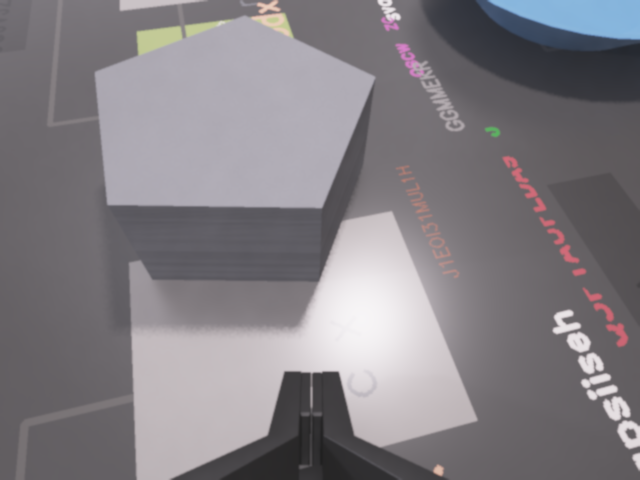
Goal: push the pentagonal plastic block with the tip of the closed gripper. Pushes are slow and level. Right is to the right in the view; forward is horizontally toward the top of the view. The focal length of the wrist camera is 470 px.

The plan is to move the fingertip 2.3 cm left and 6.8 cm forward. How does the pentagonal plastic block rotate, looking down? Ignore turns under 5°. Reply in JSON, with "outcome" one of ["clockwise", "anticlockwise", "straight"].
{"outcome": "straight"}
